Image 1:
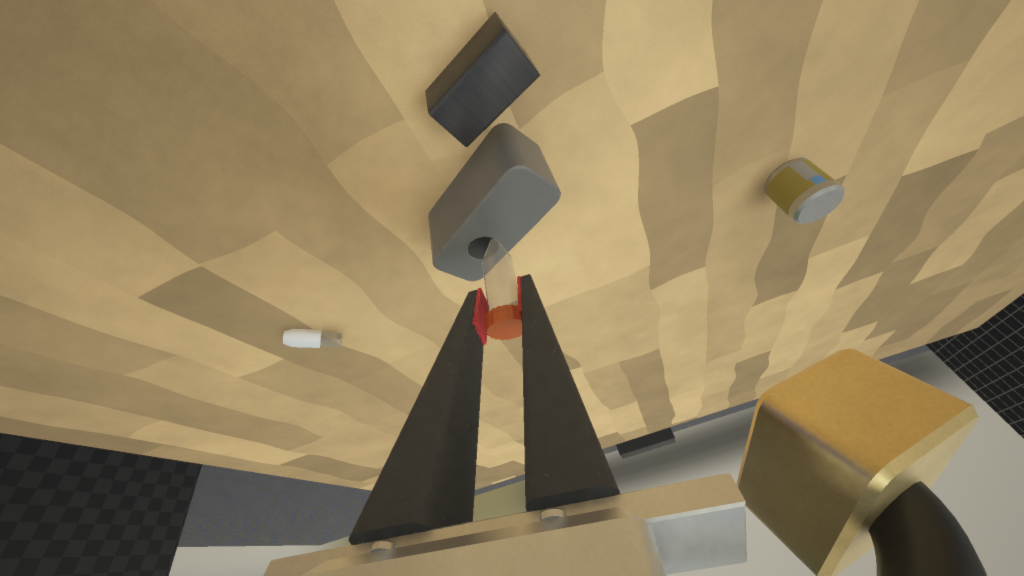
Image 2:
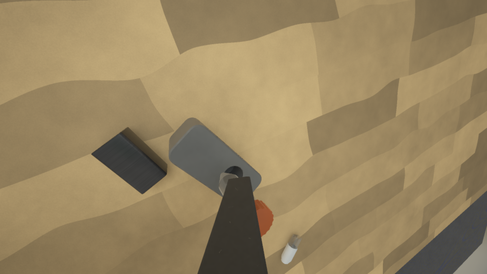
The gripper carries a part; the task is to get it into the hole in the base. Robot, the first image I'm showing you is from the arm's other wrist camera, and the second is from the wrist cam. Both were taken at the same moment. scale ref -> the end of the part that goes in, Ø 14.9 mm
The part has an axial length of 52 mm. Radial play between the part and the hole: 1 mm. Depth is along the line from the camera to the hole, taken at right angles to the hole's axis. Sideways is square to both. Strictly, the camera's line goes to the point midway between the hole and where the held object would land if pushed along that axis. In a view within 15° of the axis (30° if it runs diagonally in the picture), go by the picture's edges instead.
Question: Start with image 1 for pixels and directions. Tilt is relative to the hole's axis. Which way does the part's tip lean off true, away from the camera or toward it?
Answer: Toward
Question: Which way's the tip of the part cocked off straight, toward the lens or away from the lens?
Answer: Toward
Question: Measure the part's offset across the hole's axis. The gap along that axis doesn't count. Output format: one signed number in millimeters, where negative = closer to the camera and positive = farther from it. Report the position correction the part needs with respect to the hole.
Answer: 10.5
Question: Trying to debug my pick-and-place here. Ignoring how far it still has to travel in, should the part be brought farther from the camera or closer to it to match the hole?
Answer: Farther
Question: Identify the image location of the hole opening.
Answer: [483, 248]
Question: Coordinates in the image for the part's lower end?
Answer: [494, 241]
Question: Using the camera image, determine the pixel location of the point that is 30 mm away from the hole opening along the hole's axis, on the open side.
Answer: [492, 290]
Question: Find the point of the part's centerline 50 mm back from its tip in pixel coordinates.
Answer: [507, 325]
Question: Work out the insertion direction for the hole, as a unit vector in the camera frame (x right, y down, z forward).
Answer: [-0.20, -0.76, 0.62]
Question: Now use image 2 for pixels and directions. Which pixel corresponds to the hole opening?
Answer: [233, 176]
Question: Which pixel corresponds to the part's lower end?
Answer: [222, 174]
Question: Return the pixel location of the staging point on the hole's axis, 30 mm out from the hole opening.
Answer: [248, 195]
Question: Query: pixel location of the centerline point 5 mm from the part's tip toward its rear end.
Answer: [225, 178]
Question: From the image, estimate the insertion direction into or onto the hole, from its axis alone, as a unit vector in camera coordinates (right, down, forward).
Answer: [-0.37, -0.23, 0.90]
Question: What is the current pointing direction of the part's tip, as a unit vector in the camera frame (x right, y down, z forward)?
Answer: [-0.43, -0.28, 0.86]
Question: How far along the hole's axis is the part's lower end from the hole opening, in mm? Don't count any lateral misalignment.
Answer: 6.7 mm
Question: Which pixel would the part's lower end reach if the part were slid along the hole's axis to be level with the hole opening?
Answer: [220, 171]
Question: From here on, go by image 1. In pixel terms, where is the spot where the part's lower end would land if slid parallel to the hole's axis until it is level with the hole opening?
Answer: [491, 232]
